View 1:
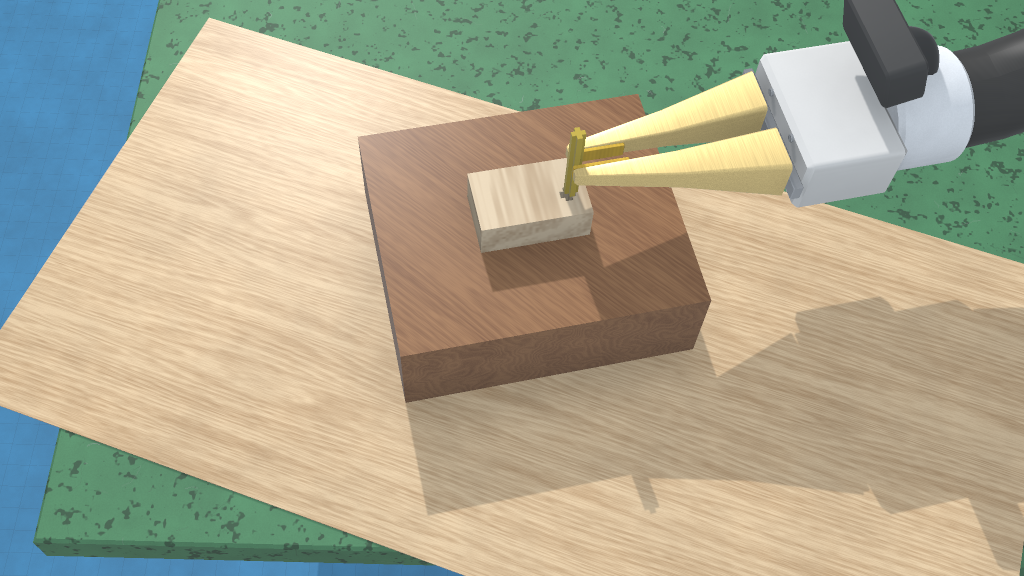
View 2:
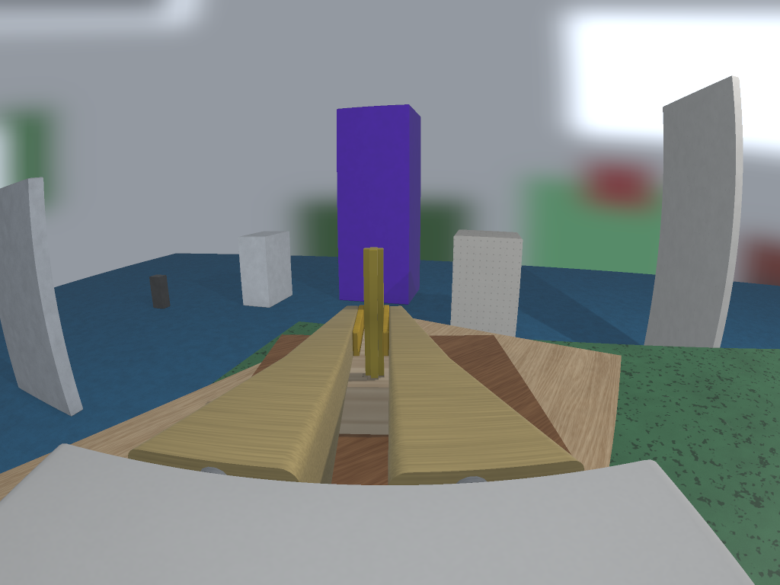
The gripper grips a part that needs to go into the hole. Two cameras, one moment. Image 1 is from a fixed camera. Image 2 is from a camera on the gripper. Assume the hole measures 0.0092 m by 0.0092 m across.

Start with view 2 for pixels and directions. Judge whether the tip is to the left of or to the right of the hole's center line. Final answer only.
right

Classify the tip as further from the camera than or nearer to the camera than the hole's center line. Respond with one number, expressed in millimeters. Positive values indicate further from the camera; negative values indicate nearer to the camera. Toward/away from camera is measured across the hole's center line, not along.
-1.8

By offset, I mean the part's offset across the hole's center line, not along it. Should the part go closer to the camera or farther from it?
Farther
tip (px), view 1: (570,191)
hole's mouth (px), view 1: (567,193)
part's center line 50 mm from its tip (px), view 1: (577,138)
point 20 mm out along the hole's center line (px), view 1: (570,173)
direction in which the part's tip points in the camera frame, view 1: [-0.04, 0.50, 0.86]
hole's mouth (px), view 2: (373,374)
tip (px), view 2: (374,374)
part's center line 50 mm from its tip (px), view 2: (373,261)
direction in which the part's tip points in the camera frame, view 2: [0.00, 0.97, 0.25]
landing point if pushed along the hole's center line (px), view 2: (374,376)
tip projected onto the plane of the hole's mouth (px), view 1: (570,192)
